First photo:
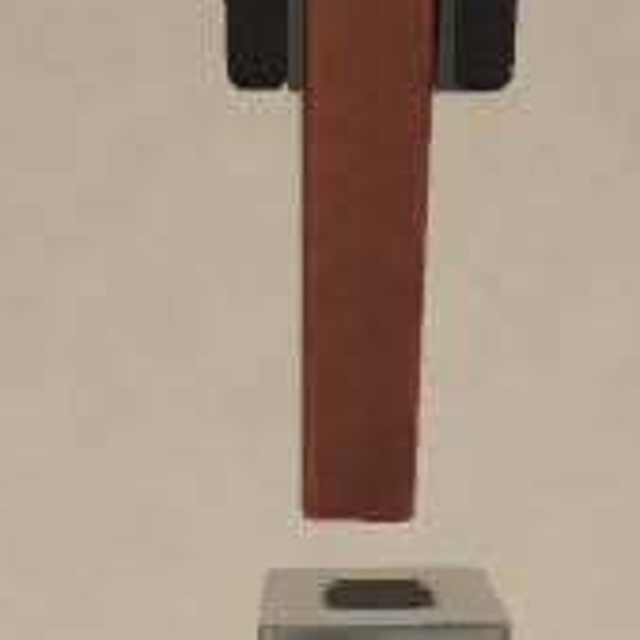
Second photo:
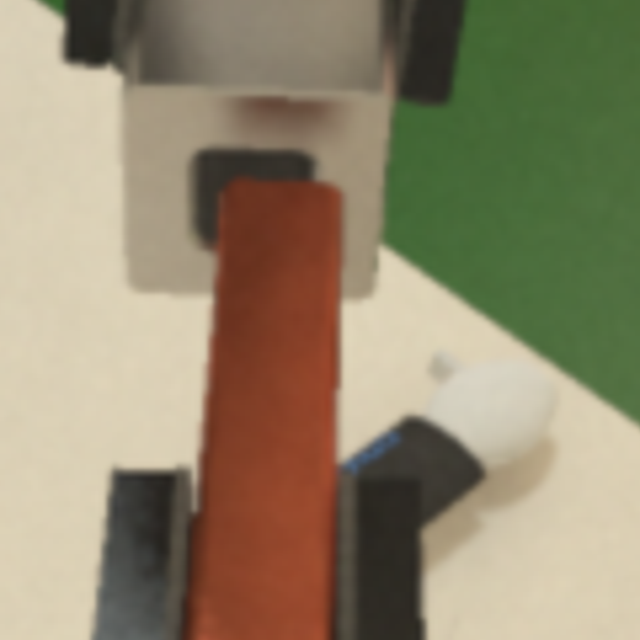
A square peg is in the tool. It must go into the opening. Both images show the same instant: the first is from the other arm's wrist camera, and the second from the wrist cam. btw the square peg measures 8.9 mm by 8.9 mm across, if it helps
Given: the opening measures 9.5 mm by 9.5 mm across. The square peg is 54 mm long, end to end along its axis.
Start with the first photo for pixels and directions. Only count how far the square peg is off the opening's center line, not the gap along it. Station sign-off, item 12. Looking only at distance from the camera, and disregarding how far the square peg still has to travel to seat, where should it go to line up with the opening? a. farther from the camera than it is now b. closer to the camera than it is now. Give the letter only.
a

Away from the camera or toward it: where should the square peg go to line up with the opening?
Away from it

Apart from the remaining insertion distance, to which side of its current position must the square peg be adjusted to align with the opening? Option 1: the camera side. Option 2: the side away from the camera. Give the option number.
2

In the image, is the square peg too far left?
Yes

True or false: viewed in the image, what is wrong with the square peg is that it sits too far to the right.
False

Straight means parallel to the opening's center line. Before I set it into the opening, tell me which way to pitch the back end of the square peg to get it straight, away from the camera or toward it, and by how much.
Away from the camera by 4°

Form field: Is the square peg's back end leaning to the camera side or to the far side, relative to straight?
The back end leans 4° to the camera side.
